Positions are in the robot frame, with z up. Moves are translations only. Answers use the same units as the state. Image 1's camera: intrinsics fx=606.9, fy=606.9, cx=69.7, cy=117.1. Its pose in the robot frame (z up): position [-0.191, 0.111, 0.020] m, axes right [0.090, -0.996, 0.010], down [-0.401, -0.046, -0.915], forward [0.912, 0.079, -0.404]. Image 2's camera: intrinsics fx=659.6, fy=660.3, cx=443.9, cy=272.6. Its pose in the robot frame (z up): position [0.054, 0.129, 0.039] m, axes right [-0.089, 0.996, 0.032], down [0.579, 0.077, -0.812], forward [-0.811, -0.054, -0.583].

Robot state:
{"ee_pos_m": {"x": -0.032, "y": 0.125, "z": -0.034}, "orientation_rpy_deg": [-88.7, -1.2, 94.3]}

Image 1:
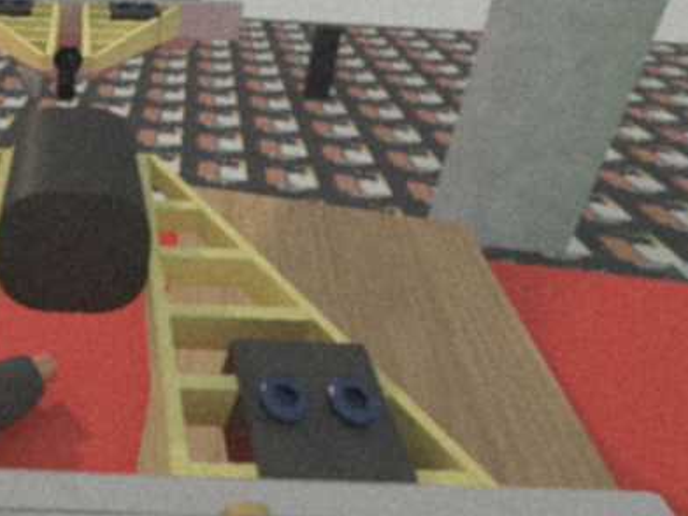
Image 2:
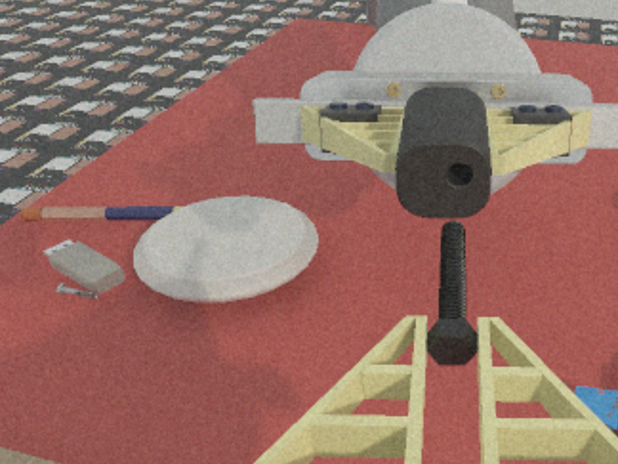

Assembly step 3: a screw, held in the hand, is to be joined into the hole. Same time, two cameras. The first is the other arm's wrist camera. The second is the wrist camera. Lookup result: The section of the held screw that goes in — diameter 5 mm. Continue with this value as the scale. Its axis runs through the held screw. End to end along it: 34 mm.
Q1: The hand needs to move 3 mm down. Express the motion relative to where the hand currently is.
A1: {"x": 0.000, "y": 0.000, "z": -0.003}
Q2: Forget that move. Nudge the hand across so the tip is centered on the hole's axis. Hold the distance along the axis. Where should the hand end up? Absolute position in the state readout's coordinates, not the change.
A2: {"x": -0.032, "y": 0.127, "z": -0.035}
